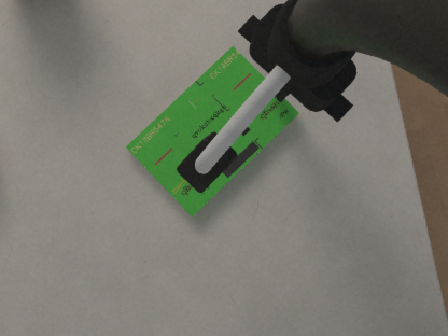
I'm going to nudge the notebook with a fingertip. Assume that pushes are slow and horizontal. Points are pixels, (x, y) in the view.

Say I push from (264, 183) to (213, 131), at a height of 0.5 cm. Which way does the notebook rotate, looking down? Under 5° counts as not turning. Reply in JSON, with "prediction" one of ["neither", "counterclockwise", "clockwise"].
{"prediction": "neither"}
